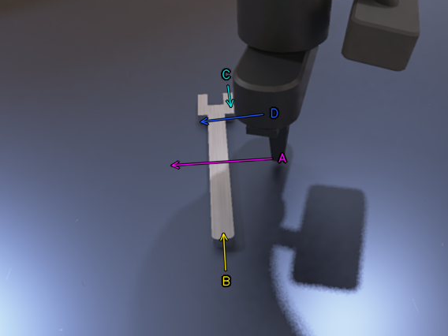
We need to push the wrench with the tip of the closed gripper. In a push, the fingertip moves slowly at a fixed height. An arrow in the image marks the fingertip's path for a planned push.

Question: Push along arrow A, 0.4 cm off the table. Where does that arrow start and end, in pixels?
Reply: From [272, 158] to [172, 165]

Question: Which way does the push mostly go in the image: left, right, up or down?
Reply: left

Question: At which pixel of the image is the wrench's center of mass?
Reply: [218, 150]

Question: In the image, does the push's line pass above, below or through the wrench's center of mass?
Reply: Below it

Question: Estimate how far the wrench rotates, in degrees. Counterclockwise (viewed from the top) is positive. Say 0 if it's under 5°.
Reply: -32
